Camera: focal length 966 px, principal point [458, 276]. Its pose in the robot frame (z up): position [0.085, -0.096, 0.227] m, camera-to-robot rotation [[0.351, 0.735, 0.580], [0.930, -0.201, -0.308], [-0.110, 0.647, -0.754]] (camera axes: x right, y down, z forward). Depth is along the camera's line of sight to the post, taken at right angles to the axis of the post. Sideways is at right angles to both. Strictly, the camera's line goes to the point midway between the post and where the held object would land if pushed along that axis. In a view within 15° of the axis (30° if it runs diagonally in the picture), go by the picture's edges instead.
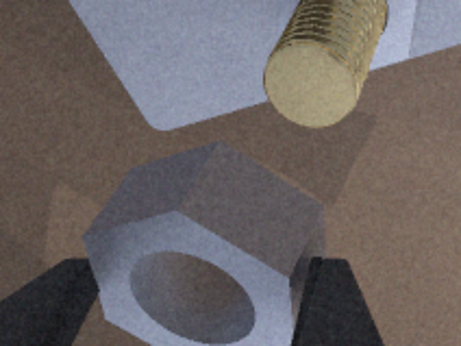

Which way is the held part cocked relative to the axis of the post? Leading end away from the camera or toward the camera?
toward
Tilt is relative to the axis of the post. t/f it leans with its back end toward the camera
false
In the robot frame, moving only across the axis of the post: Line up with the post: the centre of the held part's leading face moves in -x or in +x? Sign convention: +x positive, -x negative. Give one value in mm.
+0.7
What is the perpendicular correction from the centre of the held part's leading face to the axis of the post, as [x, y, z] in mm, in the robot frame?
[0.7, 2.1, 0.0]
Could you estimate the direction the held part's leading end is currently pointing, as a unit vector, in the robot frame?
[-0.03, 0.12, -0.99]
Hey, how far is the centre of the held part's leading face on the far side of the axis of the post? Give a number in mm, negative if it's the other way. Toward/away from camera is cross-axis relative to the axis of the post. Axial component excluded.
+1.1
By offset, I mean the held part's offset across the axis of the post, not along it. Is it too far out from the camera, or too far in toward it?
Too far out from the camera, 1.1 mm.
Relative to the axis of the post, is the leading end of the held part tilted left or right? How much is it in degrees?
right, 3°
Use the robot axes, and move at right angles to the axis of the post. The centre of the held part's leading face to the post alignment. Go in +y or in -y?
+y
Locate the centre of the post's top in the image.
[309, 88]
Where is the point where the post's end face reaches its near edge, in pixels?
[325, 53]
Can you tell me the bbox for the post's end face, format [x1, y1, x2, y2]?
[265, 47, 353, 127]
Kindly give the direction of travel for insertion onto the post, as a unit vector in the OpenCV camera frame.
[0.11, -0.65, 0.75]
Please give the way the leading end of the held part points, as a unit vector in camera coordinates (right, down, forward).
[0.21, -0.69, 0.69]
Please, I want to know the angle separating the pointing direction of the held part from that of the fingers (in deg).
13°
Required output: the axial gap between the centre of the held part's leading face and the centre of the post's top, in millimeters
46.3 mm
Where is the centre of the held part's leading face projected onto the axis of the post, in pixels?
[245, 228]
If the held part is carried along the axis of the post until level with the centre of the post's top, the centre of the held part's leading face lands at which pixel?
[298, 88]
